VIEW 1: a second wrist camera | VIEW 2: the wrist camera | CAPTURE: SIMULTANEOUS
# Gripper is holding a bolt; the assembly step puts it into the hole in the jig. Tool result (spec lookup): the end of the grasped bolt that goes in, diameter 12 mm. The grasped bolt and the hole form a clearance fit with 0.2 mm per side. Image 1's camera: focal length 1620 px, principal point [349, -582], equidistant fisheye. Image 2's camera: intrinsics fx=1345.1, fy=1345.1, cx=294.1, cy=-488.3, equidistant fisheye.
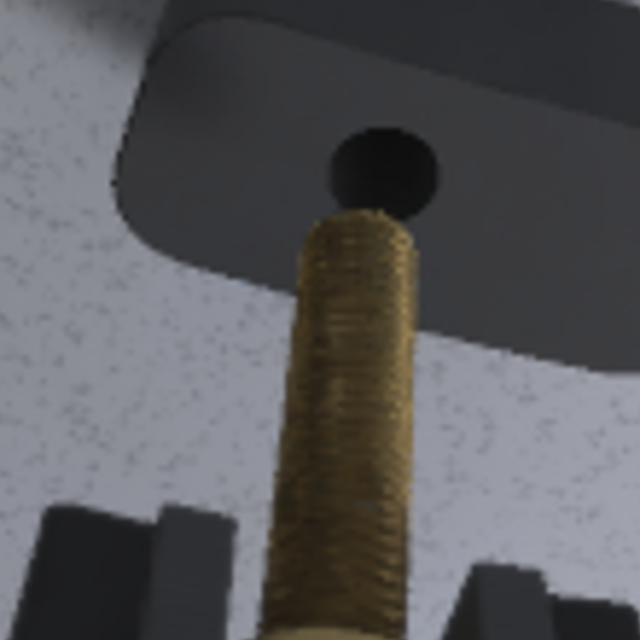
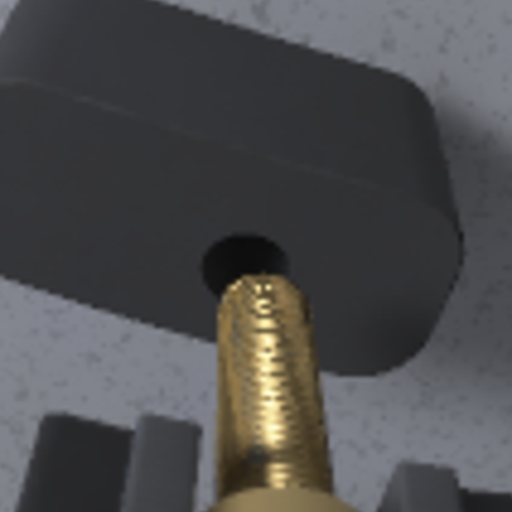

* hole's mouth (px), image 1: [383, 176]
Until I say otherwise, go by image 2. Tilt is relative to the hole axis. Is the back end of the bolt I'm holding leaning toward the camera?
Yes.
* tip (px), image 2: [264, 311]
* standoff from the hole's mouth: 13.7 mm
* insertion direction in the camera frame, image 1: [0.00, 0.00, 1.00]
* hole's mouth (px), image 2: [246, 270]
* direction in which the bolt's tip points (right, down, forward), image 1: [0.04, -0.16, 0.99]
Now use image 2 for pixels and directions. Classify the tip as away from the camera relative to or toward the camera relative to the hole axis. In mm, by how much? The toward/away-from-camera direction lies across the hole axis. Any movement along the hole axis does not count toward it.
2.2 mm toward
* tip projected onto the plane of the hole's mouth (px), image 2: [266, 258]
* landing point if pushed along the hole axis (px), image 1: [358, 192]
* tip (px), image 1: [358, 250]
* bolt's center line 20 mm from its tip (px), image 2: [268, 380]
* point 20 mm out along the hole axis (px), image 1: [387, 263]
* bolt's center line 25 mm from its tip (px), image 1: [348, 413]
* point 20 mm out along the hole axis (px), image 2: [241, 350]
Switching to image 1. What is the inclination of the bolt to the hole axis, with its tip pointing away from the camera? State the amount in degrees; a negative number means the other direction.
-9
